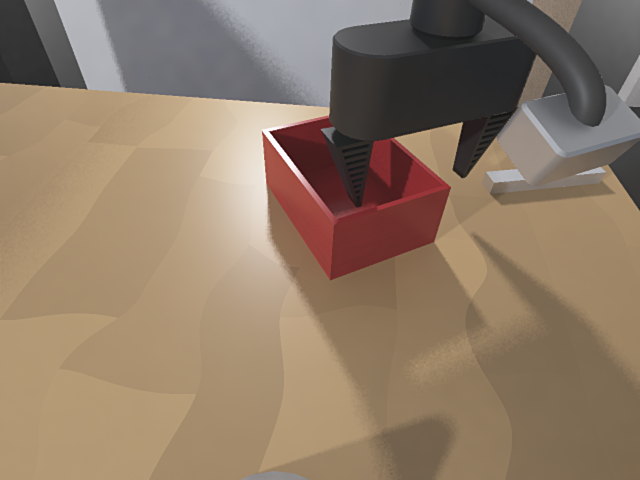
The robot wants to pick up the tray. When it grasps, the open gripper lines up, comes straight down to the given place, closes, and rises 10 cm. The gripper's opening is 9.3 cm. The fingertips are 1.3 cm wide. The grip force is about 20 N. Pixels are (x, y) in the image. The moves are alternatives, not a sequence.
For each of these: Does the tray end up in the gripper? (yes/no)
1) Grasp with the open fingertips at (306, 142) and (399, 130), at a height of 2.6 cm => no
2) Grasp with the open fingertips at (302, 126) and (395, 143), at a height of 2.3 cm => no
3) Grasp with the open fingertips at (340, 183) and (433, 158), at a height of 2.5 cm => yes
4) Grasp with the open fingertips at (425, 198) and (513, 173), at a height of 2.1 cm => no
